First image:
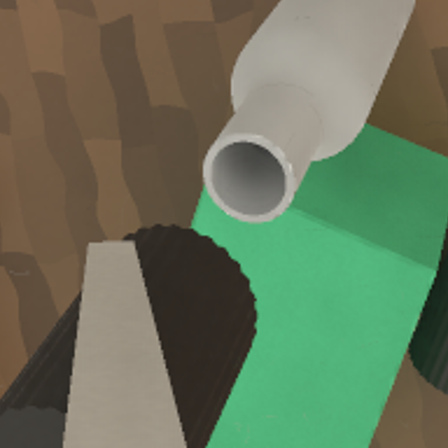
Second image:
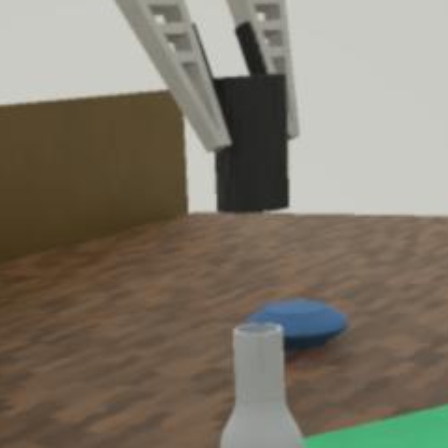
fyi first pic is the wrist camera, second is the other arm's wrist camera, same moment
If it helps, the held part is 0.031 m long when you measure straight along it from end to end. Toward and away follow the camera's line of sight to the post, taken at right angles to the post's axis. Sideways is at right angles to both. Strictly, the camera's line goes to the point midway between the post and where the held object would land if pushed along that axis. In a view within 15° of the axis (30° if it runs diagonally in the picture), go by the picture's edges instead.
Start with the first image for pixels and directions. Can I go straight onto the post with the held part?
Yes. It's lined up and straight, so push it straight on.
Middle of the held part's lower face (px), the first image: [177, 302]
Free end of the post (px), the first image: [248, 178]
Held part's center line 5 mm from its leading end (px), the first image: [161, 328]
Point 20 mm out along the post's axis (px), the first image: [202, 255]
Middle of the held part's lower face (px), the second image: [253, 208]
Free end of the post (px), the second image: [257, 328]
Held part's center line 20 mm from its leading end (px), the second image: [250, 123]
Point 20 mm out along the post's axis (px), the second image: [255, 248]
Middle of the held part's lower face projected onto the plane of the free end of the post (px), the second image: [257, 328]
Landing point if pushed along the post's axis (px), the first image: [249, 179]
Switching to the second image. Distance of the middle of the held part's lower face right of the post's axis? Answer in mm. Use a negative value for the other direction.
-0.1
